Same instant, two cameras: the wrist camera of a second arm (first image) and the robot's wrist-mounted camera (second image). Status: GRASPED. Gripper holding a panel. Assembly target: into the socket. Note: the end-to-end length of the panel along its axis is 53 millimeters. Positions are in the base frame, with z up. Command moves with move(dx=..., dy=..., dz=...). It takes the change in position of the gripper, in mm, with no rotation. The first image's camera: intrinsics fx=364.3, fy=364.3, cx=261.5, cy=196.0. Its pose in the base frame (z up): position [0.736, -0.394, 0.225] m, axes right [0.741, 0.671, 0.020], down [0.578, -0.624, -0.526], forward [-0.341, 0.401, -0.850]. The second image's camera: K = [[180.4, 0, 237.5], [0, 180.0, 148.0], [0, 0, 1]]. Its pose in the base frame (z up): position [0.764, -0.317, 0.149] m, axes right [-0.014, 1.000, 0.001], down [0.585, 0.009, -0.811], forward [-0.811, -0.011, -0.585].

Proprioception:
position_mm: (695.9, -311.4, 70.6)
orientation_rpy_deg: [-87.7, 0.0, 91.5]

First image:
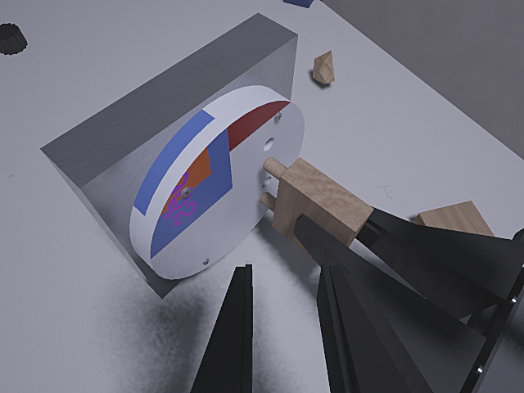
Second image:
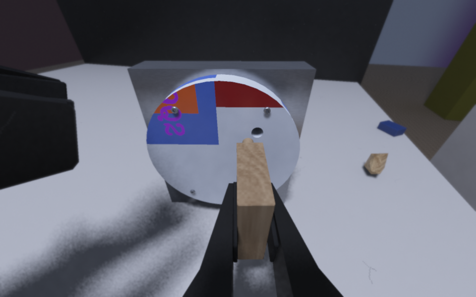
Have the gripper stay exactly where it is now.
move(dx=0.0, dy=0.0, dz=0.0)
